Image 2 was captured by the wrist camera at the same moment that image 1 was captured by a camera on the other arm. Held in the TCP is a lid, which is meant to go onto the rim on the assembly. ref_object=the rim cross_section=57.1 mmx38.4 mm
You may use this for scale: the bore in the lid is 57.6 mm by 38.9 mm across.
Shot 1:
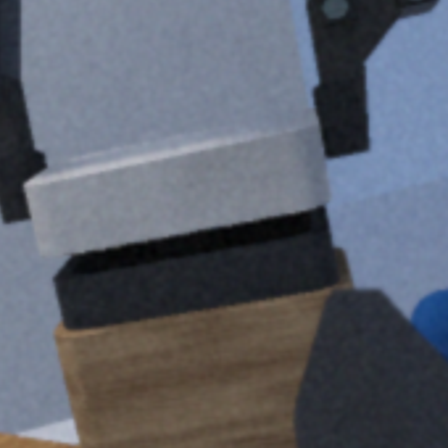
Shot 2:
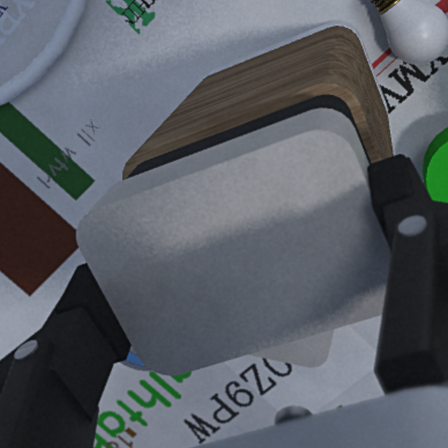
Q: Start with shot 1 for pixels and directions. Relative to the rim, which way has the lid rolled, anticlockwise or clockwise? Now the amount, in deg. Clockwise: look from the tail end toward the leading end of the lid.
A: 0°
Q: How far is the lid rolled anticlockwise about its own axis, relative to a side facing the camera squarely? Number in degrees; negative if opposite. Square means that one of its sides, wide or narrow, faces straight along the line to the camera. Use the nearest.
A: -7
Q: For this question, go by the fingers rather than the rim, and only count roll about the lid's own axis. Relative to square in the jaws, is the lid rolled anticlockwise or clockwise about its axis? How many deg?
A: 0°
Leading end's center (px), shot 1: (186, 215)
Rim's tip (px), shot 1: (191, 239)
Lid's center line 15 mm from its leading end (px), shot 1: (172, 147)
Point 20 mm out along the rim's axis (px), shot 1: (172, 149)
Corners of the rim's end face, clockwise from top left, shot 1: (80, 244), (323, 198), (331, 232), (47, 283)
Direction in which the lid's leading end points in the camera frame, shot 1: [0.23, 0.95, 0.20]
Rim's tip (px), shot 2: (253, 219)
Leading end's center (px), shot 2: (249, 229)
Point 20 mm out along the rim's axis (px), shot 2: (239, 260)
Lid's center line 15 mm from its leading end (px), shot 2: (238, 261)
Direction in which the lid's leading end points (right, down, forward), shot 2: [0.10, -0.33, 0.94]
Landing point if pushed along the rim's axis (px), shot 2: (253, 219)
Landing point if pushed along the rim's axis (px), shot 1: (191, 239)
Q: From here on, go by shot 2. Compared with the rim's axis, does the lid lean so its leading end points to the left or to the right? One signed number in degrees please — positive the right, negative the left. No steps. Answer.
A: 0
